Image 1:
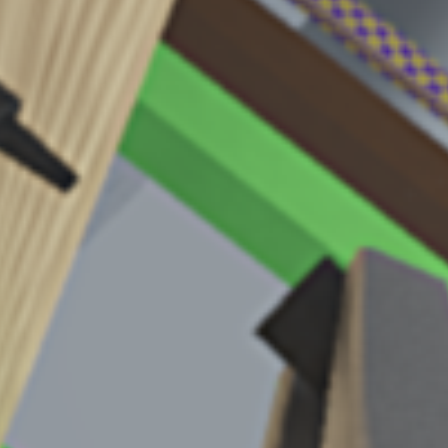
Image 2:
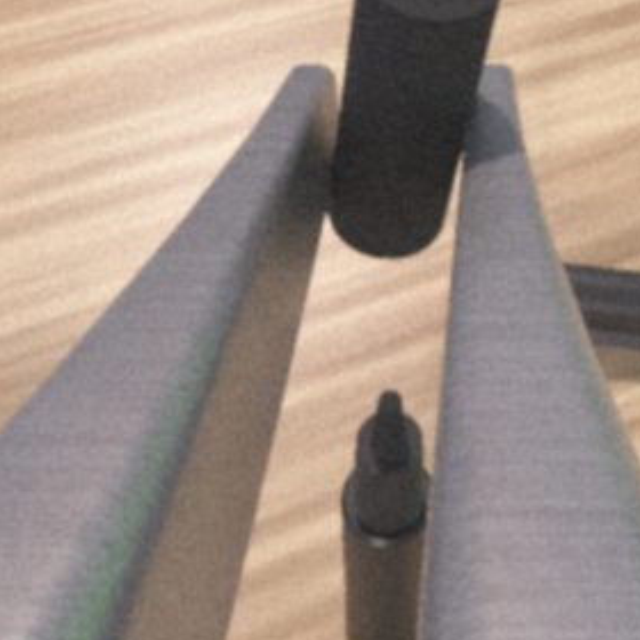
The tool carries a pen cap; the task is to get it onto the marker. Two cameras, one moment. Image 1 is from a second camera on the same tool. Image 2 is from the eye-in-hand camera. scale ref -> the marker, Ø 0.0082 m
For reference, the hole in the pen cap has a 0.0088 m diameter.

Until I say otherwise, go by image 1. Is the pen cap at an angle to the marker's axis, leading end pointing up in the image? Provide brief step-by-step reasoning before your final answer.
Leading end at (288, 292)
10 mm back along its center line: (359, 358)
If it were straight, that would be at (364, 351)
The difference has a component of 8.7 px down in the image
At about 9.65 px/mm, that's 8.7 / 9.65 = 0.9 mm
Its tail end leans asin(0.9 / 10) = 5° that way, so its leading end points up in the image
Answer: Yes
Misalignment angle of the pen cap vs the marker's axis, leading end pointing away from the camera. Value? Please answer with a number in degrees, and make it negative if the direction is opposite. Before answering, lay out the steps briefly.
If it were straight, the pen cap would be seen about 88° from end-on
It's seen about 91° from end-on
Its tail end leans 91 - 88 = 3° away from the camera, so its leading end points toward the camera
Answer: -3
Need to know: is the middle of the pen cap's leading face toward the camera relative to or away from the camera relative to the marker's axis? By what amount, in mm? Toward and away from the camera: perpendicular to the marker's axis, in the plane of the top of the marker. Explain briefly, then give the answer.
Image 1: leading end at (288, 292), marker at (73, 185)
Image 2: leading end at (386, 210), marker at (389, 400)
Let g be the gap along the axis, d the offset away from image 1's camera, and s the offset downward in image 1
s ≈ -4.8 mm
In image 1 it looks 23.7 mm out along the axis: 0.98 g + 0.2 d = 23.7
In image 2 it looks 17.1 mm out along the axis: 0.46 g + 0.72 d - 0.53 s = 17.1
Solving: g = 23.1 mm, d = 5.5 mm
Answer: Away, 5.5 mm
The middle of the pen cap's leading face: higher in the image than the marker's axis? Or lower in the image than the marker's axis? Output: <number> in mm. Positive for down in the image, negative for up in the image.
-4.8
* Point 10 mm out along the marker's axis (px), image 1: (153, 248)
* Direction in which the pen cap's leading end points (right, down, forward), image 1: [-0.73, -0.68, -0.07]
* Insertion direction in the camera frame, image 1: [-0.79, -0.61, -0.01]
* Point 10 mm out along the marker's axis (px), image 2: (390, 351)
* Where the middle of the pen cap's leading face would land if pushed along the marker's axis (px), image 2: (385, 336)
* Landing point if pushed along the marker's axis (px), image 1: (112, 155)
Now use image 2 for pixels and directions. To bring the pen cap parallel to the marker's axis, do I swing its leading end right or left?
Right
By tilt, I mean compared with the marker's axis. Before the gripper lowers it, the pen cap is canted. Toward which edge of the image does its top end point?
Right
